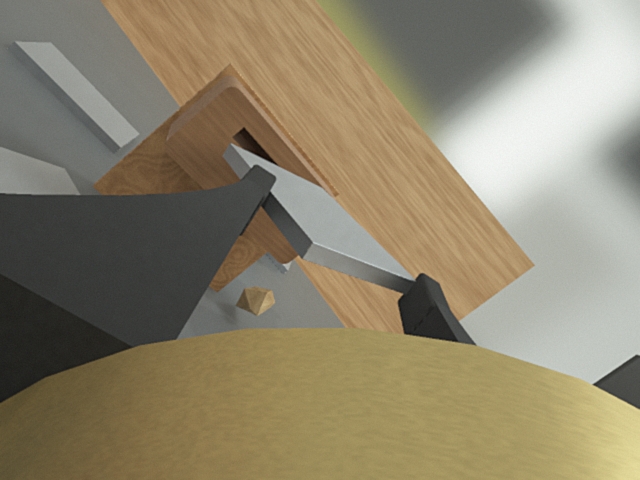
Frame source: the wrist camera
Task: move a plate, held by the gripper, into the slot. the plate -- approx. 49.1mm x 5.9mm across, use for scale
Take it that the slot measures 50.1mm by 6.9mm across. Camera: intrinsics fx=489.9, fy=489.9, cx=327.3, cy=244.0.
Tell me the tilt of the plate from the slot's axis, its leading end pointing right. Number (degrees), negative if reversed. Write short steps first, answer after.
Leading end at x=276, y=173
50 mm back along its center line: x=332, y=234
If it were straight, that would be at x=294, y=223
The difference has a component of 32.4 px right
At about 3.01 px/mm, that's 32.4 / 3.01 = 10.8 mm
Its tail end leans asin(10.8 / 50) = 12° that way, so its leading end points left
=> -12

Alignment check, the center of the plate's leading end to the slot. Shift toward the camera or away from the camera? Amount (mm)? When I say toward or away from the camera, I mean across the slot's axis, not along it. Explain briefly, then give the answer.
Leading end at x=276, y=173, slot at x=275, y=174
Gap along the axis ≈ 16.9 mm
Pushed straight in, it lands at x=271, y=160
Its miss has a component of 14.1 px toward the camera
Scale that way ≈ 2.15 px/mm
Offset = 14.1 / 2.15 = 6.6 mm
=> 6.6 mm away

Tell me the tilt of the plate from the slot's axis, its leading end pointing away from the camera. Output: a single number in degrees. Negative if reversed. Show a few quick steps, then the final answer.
Leading end at x=276, y=173
50 mm back along its center line: x=332, y=234
If it were straight, that would be at x=294, y=223
The difference has a component of 26.8 px away from the camera
At about 2.67 px/mm, that's 26.8 / 2.67 = 10.0 mm
Its tail end leans asin(10.0 / 50) = 12° that way, so its leading end points toward the camera
=> -12

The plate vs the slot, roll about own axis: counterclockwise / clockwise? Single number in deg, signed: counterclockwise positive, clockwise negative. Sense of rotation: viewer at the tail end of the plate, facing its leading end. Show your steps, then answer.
Across its leading end, its midline runs from x=272, y=178 to x=279, y=167
Matched to the slot, that would run from x=270, y=177 to x=281, y=168
So it's rolled about 18° counterclockwise
=> +18

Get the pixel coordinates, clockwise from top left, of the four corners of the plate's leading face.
x=229, y=142, x=322, y=187, x=315, y=198, x=222, y=155

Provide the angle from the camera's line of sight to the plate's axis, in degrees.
34

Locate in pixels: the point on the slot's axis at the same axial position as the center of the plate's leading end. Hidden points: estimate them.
x=280, y=187
